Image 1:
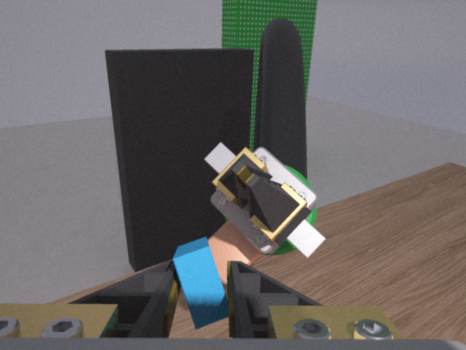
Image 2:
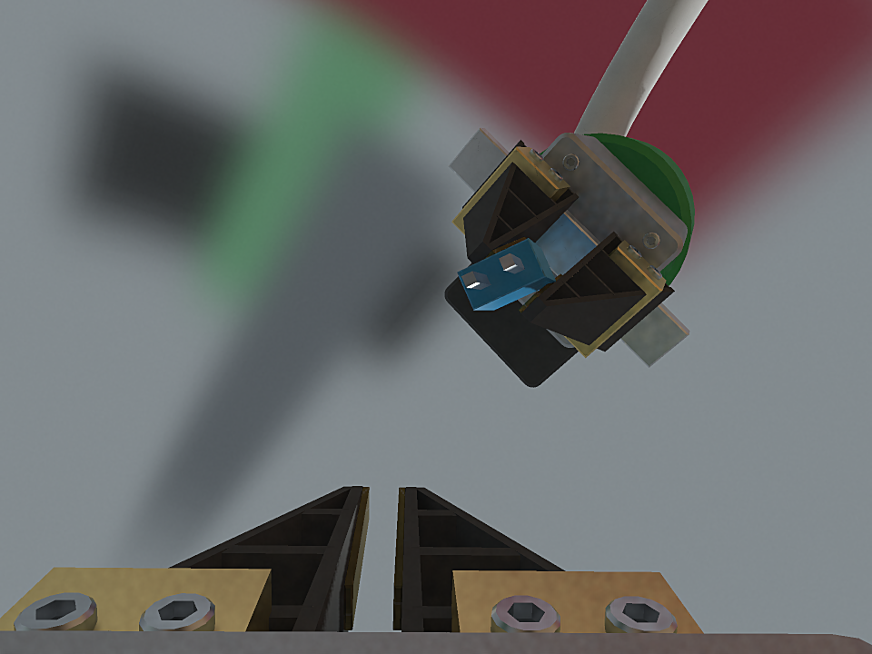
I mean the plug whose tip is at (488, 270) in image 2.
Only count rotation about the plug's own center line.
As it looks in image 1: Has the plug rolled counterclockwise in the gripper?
yes
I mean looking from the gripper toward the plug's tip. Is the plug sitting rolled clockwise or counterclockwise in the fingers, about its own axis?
counterclockwise
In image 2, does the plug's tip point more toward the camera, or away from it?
toward
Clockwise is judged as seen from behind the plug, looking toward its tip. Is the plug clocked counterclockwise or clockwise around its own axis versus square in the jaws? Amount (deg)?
counterclockwise, 20°
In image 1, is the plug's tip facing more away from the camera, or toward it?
away
